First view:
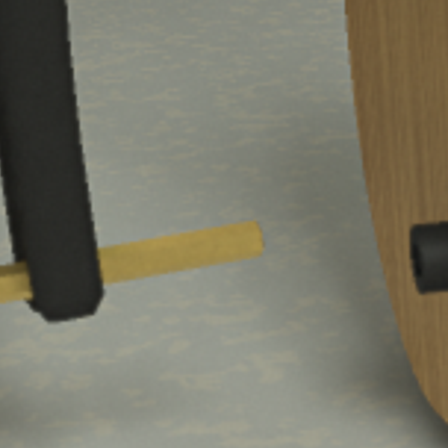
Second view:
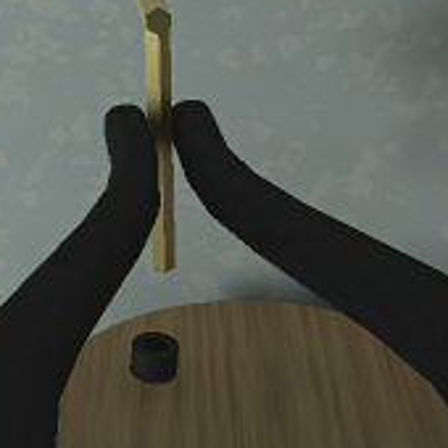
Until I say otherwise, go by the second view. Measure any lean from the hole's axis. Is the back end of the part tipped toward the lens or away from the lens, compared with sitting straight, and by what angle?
Away from the lens, 2°
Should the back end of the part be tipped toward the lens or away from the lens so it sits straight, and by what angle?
Toward the lens, 2°
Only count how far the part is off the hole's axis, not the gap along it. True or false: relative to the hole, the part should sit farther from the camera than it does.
True
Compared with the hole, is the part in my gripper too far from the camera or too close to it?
It's too close to the camera.
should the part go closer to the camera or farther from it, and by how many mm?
farther from the camera, 4.5 mm
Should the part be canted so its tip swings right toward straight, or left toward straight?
Left
